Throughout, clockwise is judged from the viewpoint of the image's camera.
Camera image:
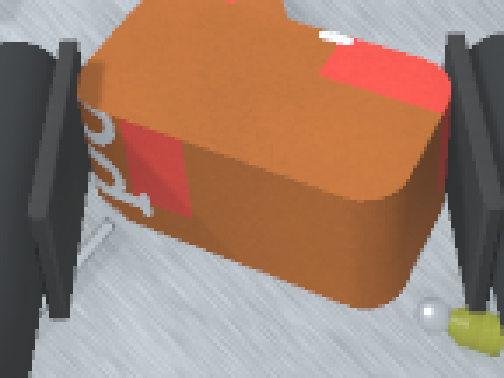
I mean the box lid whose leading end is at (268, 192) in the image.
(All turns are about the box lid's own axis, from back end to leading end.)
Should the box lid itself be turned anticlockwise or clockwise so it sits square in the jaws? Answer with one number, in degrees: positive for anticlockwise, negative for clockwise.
28
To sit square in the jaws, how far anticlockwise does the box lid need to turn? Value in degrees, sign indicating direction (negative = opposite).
28
